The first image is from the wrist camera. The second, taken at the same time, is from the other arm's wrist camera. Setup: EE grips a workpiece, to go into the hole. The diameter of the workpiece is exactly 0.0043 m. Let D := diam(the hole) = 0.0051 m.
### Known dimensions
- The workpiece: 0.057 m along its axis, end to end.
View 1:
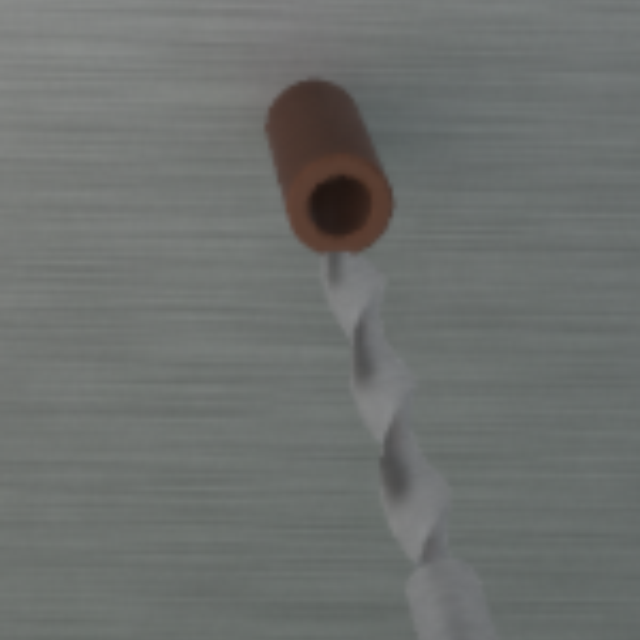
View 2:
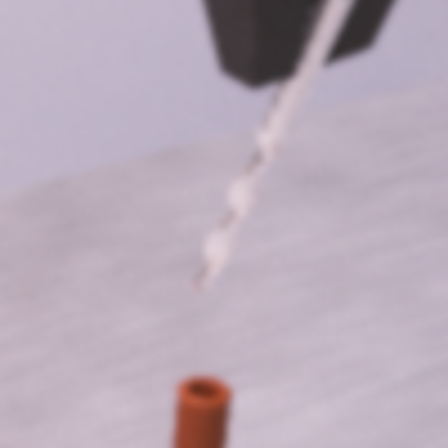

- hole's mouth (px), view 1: (340, 207)
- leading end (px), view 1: (349, 264)
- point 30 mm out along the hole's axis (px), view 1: (388, 349)
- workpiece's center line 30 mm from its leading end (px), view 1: (436, 564)
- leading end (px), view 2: (201, 287)
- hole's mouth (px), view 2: (205, 388)
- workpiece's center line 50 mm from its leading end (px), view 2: (322, 27)
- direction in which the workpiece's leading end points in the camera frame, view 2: [-0.19, 0.73, 0.66]
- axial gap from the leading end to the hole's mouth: 1.81 cm
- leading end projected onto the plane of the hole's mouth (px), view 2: (191, 386)
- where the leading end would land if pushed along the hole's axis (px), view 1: (323, 187)
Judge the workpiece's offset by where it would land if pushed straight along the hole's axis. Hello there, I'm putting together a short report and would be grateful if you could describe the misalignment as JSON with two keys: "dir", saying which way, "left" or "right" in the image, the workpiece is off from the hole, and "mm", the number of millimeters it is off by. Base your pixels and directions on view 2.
{"dir": "left", "mm": 2.2}
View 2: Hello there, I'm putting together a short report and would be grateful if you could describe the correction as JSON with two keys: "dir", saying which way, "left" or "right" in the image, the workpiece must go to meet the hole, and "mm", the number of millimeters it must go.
{"dir": "right", "mm": 2.2}
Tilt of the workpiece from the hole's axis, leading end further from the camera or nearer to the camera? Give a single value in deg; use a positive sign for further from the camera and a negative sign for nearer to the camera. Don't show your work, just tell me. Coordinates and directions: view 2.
+10
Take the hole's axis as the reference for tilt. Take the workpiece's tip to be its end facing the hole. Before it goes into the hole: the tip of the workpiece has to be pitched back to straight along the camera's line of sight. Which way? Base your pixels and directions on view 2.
Toward the lens
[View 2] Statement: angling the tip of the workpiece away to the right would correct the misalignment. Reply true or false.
true
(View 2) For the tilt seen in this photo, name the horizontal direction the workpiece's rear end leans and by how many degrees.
Right, 15°
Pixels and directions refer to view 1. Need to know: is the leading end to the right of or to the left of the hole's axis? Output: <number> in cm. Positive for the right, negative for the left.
-0.08
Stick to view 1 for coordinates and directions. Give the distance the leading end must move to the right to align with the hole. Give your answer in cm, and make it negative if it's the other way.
+0.08
